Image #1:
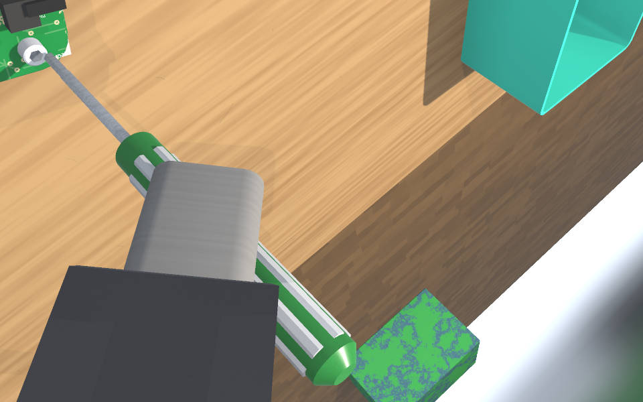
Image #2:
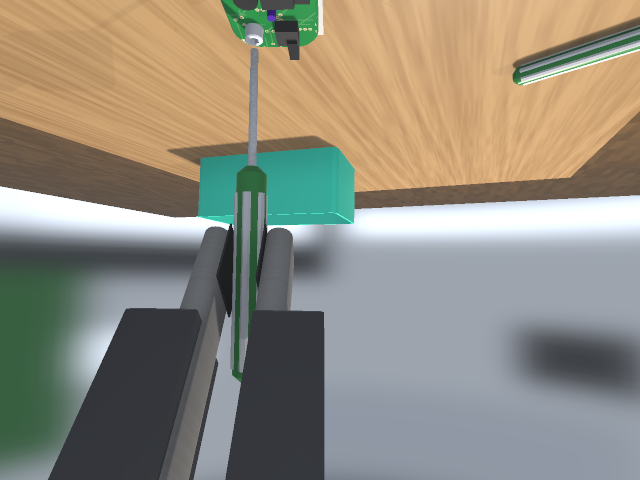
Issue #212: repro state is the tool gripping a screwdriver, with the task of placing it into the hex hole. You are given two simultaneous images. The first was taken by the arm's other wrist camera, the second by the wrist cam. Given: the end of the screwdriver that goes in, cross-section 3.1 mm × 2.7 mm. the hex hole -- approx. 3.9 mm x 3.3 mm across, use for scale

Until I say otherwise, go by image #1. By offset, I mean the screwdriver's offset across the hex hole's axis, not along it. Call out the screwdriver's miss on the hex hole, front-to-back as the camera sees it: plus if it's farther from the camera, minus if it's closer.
+1 mm
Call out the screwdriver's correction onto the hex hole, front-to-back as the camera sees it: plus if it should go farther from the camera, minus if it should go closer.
-1 mm
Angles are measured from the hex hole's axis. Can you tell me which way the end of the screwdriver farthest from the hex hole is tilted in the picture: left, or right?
Right
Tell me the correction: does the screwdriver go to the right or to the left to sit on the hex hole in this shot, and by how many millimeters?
To the left, 3 millimeters
